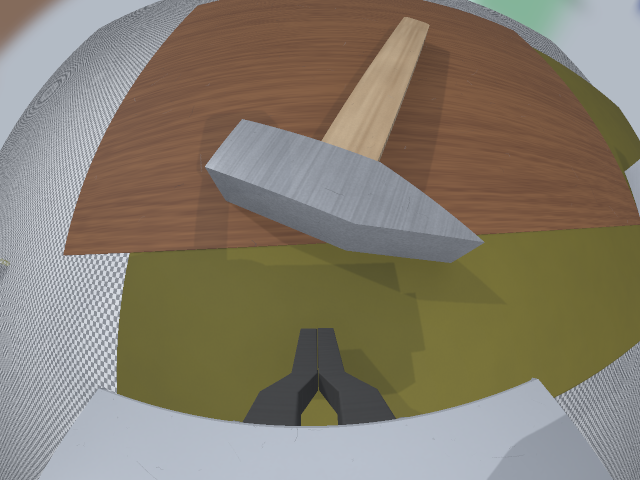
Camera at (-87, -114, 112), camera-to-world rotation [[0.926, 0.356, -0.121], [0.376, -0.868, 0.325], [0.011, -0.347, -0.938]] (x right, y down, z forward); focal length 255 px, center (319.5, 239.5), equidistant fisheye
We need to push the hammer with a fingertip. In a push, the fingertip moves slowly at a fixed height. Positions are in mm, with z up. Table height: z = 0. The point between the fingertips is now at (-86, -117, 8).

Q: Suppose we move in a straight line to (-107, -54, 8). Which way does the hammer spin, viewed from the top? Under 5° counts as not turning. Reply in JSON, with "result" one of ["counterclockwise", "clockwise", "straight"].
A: {"result": "straight"}

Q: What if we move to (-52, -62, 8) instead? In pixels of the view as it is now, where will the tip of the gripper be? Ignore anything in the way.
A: (430, 248)

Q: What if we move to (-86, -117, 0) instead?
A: (317, 337)

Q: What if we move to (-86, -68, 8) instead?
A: (358, 233)

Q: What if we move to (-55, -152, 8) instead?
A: (354, 438)
